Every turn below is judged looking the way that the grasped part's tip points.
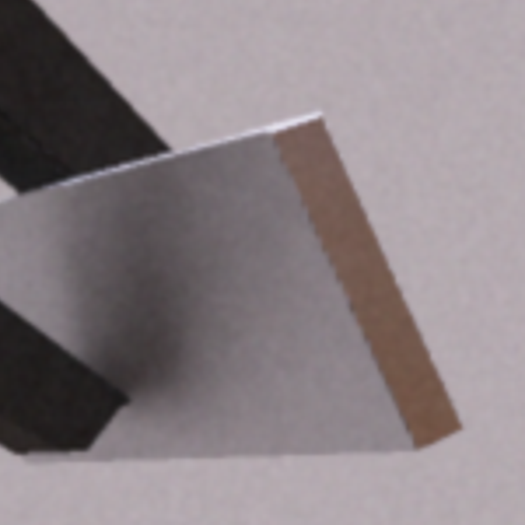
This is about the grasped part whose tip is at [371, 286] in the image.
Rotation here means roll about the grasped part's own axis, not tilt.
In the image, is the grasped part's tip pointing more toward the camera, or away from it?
Toward

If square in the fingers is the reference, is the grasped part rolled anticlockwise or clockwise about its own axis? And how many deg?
Anticlockwise, 27°

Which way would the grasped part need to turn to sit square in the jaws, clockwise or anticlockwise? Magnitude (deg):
Clockwise, 27°
